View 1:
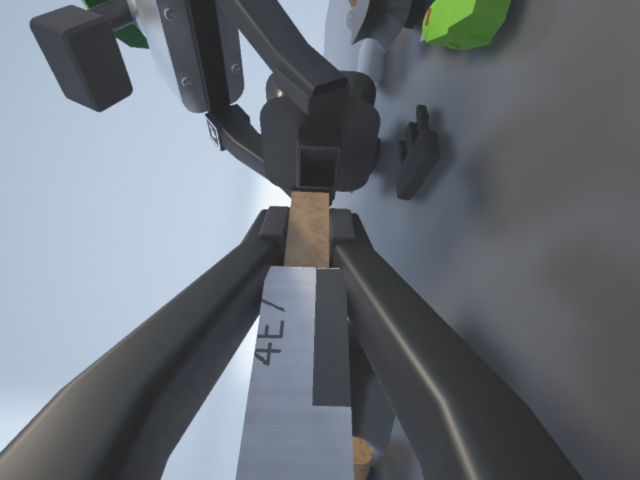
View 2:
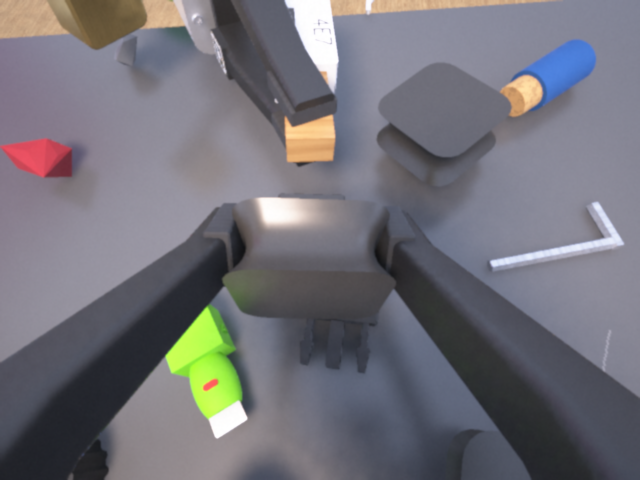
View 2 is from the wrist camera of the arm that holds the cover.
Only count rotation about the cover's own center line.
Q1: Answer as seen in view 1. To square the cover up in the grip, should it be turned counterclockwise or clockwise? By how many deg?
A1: clockwise, 1 degree
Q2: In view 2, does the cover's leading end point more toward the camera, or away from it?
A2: away
